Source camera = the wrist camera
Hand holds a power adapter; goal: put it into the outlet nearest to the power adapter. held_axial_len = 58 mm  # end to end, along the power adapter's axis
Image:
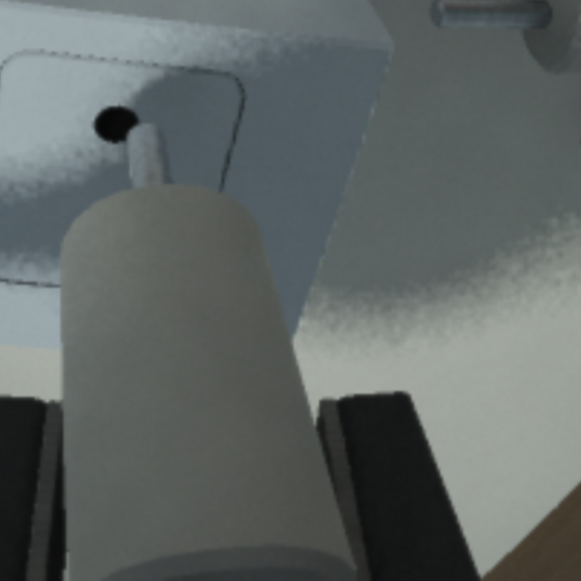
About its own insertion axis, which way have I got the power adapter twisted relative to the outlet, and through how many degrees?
Counterclockwise, through 10 degrees.
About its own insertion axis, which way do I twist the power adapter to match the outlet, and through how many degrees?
Clockwise, through 10 degrees.
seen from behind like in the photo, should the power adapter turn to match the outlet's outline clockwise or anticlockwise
clockwise
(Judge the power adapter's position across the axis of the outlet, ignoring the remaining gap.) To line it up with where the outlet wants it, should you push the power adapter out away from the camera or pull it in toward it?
Push out
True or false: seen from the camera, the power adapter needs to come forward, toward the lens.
False
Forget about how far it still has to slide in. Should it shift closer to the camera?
No
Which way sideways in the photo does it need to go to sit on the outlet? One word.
left
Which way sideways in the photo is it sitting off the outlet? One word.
right
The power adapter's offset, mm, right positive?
5 mm
